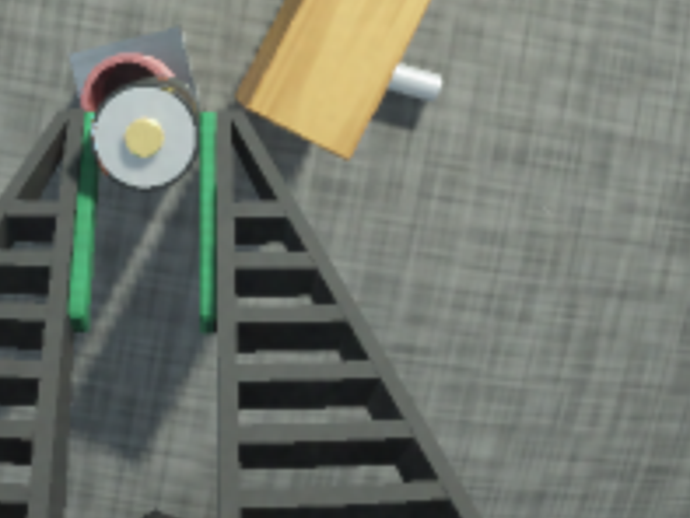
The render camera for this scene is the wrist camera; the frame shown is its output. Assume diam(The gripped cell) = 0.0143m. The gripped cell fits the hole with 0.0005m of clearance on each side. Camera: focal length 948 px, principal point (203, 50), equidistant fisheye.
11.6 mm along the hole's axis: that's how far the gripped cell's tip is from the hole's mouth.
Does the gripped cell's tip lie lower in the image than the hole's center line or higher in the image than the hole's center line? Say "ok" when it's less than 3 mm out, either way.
ok
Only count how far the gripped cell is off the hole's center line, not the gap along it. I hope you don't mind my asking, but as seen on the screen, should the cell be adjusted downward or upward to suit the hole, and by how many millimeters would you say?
Upward, 2.0 mm
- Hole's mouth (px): (127, 101)
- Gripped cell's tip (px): (161, 114)
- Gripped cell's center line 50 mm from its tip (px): (144, 137)
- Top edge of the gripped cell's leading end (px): (161, 75)
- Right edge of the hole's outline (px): (167, 101)
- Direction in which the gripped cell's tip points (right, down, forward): [0.00, 0.01, 1.00]
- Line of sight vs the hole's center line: 5 degrees
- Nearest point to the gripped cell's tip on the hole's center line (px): (122, 103)
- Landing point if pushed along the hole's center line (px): (164, 111)
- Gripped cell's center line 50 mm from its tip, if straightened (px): (144, 137)
